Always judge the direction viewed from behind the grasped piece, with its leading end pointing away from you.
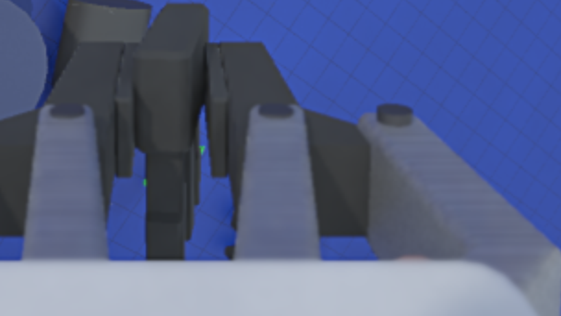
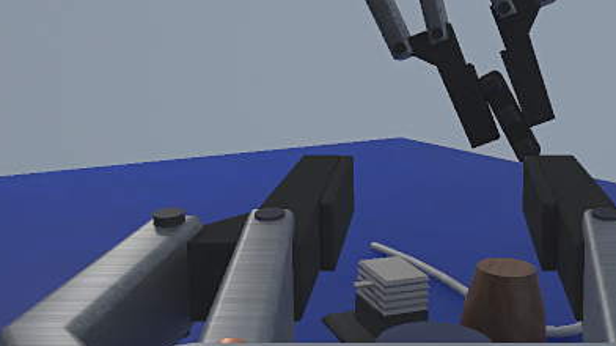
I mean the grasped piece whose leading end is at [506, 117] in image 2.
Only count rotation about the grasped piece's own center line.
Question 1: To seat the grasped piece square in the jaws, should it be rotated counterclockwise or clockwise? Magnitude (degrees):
Counterclockwise, 7°
